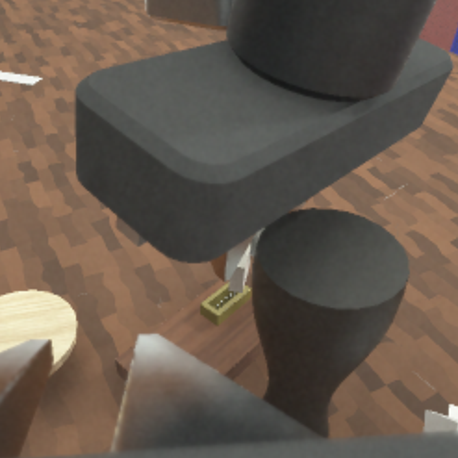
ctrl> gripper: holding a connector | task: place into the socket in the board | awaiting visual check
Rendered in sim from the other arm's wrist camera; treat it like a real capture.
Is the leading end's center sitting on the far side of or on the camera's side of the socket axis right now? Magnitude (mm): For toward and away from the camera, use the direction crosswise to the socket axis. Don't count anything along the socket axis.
camera's side, 11.4 mm

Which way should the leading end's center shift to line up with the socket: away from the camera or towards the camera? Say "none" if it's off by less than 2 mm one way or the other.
away

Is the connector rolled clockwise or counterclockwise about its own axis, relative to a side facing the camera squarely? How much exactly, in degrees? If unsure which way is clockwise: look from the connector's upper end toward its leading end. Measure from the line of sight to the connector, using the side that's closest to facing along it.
clockwise, 8°

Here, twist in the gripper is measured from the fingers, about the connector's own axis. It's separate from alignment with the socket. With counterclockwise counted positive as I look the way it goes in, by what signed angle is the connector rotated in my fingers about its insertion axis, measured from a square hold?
29°

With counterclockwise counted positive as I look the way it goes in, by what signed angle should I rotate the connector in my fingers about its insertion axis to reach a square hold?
-29°

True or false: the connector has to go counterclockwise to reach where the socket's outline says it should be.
False.

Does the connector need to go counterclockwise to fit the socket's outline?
No

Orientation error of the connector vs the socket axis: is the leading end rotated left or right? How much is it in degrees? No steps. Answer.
0°

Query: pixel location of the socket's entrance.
[226, 295]

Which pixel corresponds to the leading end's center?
[239, 276]

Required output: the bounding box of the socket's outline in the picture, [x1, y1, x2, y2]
[207, 282, 244, 310]

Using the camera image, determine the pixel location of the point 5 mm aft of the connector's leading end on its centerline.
[240, 267]

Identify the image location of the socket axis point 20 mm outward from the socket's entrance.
[227, 264]

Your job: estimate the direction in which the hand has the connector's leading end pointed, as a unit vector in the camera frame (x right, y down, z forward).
[-0.01, 0.74, 0.67]

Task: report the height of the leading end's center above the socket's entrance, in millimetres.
23.9 mm

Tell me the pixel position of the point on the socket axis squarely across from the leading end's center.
[227, 257]

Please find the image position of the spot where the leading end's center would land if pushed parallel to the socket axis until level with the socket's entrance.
[236, 315]

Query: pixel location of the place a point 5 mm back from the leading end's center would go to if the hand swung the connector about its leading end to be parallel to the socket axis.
[240, 267]

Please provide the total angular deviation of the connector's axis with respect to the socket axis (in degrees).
0°
